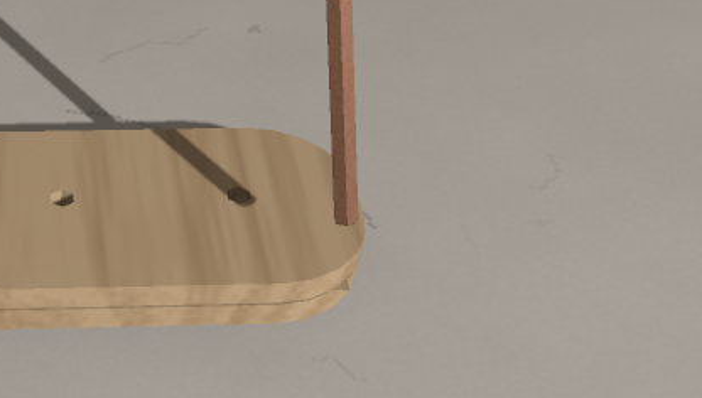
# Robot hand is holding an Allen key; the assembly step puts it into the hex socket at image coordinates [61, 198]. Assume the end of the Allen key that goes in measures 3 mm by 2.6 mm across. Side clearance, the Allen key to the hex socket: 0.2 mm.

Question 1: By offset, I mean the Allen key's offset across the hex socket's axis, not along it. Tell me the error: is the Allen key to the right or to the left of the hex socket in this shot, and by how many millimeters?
To the right, 34.8 millimeters
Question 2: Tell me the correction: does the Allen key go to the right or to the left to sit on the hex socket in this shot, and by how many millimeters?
To the left, 34.8 millimeters
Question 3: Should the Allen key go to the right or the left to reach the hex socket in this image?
The left
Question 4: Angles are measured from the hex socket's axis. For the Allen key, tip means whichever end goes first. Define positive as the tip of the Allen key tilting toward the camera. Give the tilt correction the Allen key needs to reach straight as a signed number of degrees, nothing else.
-13
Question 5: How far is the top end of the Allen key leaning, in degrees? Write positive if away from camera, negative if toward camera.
+13°
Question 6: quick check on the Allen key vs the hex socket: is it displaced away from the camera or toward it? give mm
toward the camera, 8.8 mm
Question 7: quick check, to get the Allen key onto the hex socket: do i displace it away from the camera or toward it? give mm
away from the camera, 8.8 mm
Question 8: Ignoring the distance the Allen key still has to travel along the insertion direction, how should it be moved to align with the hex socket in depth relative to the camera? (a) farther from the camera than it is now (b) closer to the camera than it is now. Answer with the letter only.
a
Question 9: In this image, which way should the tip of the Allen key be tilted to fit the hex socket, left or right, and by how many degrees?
Left, 11 degrees
